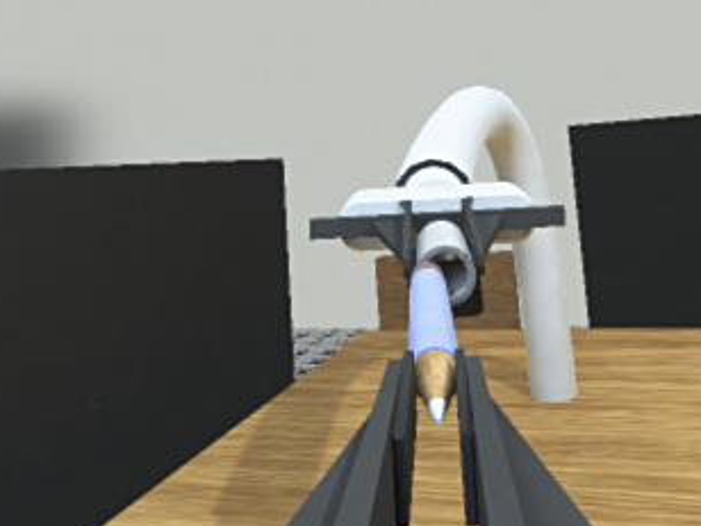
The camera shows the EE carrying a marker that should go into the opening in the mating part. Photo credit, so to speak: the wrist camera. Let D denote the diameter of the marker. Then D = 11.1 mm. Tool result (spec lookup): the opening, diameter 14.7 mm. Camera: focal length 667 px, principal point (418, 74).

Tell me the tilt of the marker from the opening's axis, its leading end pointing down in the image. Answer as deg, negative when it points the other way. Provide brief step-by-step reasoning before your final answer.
Leading end at (427, 278)
50 mm back along its center line: (430, 322)
If it were straight, that would be at (429, 326)
The difference has a component of 4.1 px up in the image
At about 4.01 px/mm, that's 4.1 / 4.01 = 1.0 mm
Its rear end leans asin(1.0 / 50) = 1° that way, so its leading end points down in the image
Answer: 1

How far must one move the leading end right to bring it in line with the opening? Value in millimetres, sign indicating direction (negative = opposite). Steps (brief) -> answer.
Leading end at (427, 278), opening at (445, 275)
Gap along the axis ≈ 5.0 mm
Pushed straight in, it lands at (427, 274)
Its miss has a component of 18.7 px left
Scale that way ≈ 2.97 px/mm
Offset = 18.7 / 2.97 = 6.3 mm
Answer: 6.3

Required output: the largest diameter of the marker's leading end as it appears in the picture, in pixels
28 px

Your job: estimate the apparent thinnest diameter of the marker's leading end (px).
27 px

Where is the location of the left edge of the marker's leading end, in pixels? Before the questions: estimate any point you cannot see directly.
(413, 278)

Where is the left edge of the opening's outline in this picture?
(424, 275)

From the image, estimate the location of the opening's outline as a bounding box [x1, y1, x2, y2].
[424, 253, 467, 297]

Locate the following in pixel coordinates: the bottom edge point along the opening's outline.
(445, 298)

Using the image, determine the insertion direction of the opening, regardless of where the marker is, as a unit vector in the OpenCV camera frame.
[0.00, 0.06, 1.00]
